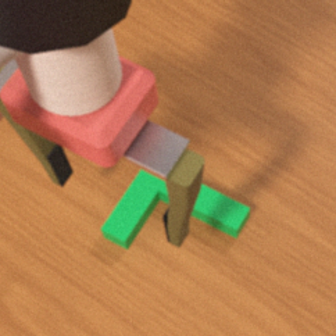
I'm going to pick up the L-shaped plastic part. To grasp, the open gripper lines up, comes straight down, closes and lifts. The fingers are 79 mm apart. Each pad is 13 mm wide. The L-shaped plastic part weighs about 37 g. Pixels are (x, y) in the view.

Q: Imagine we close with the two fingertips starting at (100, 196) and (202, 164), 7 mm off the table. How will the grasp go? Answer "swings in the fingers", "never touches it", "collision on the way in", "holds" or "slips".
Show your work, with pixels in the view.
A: Way in: clear.
The fingers overlap it by 9 mm from their tips.
They meet a corner or a slope.
That's too steep for friction to hold.
Answer: slips
